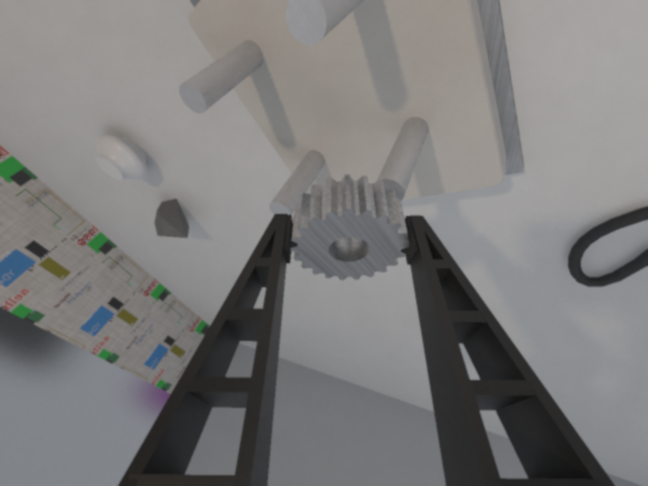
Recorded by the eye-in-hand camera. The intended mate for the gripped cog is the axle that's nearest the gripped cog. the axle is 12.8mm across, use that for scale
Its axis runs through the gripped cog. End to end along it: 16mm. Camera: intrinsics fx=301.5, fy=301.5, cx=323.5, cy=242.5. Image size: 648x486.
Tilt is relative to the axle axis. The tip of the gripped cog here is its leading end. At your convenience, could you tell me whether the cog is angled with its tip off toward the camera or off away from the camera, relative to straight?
Away

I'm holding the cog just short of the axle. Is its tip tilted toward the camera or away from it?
Away from the camera.

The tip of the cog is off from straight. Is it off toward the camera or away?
away

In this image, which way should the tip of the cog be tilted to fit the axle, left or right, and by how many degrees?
Right, 22 degrees

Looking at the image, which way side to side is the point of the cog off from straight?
Left

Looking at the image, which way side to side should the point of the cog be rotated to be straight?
Right

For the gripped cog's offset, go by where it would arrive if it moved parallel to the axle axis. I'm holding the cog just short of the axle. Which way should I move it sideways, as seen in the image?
Right.

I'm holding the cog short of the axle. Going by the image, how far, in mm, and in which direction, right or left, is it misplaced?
10.5 mm, left
